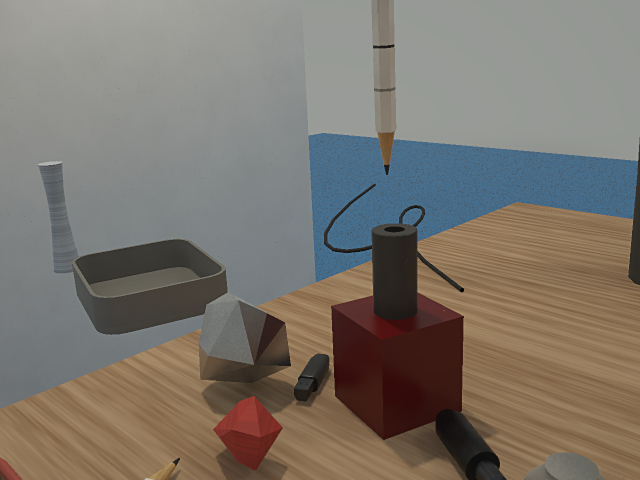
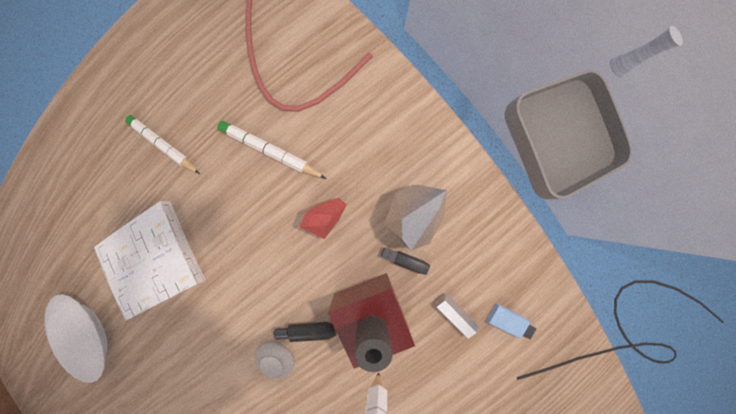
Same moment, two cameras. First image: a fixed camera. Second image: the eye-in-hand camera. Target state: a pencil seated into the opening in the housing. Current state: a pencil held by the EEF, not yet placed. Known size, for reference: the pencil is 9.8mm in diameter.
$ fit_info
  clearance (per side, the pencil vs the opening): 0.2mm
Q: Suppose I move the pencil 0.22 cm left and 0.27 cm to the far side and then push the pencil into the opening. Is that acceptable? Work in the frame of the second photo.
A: No. Swing the pencil's rear end 4° right, pivoting on its leading end. Then make that move, and push it straight in.

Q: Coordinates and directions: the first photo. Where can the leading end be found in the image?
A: (387, 174)

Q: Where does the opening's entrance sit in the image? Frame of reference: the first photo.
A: (394, 229)

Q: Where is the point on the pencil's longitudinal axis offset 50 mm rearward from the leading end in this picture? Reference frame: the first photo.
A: (384, 67)

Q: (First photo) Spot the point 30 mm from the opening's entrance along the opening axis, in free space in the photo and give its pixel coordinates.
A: (393, 168)

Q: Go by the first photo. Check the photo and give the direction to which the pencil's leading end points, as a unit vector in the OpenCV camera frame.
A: [0.06, 0.93, 0.35]

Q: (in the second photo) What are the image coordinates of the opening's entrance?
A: (373, 356)

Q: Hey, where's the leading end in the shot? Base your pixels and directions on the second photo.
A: (378, 373)

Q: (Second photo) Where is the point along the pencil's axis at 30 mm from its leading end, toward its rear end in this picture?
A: (376, 403)

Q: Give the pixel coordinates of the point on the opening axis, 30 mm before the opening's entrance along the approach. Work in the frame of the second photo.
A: (374, 380)

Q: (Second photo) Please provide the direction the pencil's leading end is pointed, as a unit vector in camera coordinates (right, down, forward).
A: [0.06, 0.02, 1.00]

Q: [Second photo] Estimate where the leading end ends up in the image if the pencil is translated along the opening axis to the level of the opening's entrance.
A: (377, 352)

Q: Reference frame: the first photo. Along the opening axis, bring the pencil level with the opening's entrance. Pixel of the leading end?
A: (387, 228)

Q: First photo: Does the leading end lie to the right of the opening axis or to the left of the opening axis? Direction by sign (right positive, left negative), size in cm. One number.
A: -0.32

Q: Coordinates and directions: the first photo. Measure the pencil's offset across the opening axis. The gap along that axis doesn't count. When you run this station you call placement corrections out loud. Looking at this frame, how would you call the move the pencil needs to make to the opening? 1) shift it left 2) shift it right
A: 2
